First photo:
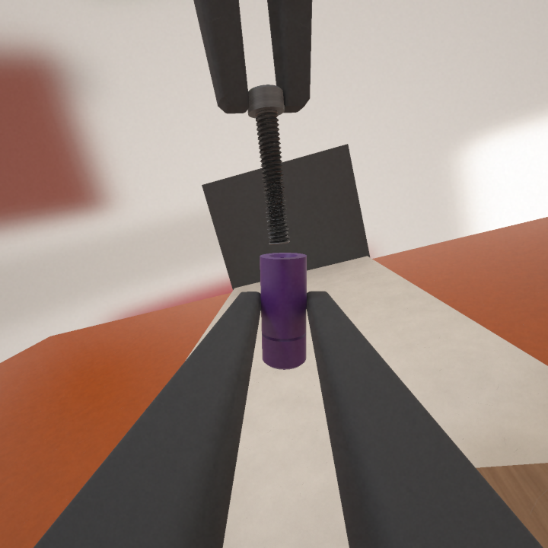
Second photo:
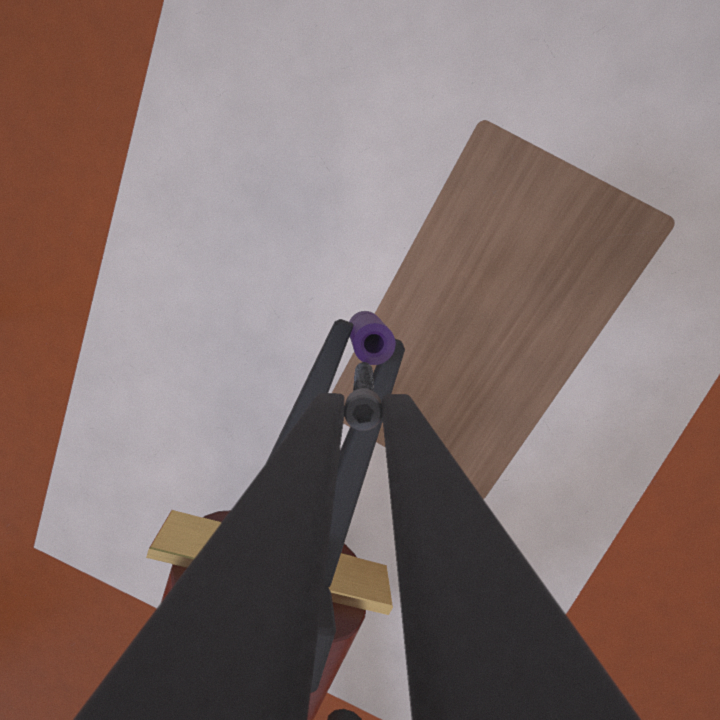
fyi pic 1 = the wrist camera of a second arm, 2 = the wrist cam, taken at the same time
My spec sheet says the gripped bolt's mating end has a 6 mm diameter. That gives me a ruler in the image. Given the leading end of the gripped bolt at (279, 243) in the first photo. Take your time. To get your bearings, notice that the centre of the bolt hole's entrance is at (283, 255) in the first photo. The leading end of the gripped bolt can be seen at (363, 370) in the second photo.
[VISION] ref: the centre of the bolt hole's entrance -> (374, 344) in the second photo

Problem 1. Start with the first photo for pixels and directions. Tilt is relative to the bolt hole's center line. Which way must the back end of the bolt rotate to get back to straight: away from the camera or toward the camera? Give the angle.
Away from the camera, 2°

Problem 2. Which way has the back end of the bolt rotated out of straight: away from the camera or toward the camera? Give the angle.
Toward the camera, 2°

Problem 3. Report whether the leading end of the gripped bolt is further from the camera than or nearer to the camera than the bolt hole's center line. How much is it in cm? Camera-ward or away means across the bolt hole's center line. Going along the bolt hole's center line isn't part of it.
Nearer, 0.9 cm

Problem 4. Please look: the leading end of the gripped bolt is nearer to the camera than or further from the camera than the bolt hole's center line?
Nearer
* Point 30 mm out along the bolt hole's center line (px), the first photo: (282, 153)
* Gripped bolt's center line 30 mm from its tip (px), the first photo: (267, 127)
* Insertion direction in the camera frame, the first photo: [0.01, 0.98, 0.19]
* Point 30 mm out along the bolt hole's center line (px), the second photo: (387, 367)
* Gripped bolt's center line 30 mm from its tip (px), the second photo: (363, 401)
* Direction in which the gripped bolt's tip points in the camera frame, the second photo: [0.01, -0.24, 0.97]
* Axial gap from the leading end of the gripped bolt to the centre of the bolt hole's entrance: 0.5 cm
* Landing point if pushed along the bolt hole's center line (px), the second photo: (362, 366)
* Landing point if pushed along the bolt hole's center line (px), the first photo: (279, 259)
